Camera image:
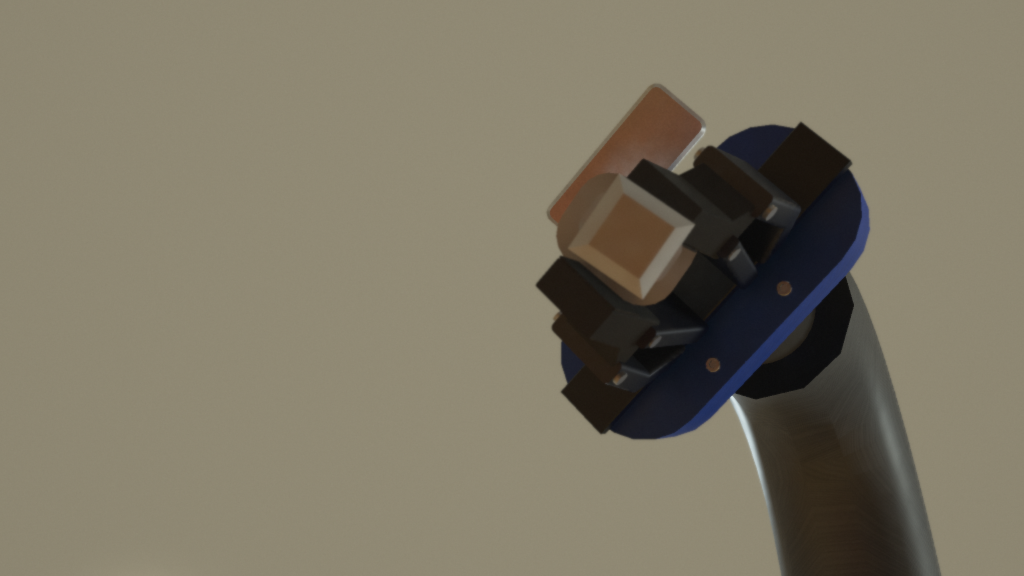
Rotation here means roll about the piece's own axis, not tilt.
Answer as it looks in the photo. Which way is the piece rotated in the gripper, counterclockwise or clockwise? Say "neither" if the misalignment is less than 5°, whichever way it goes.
counterclockwise
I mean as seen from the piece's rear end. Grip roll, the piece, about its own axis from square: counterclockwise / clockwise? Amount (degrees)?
clockwise, 6°
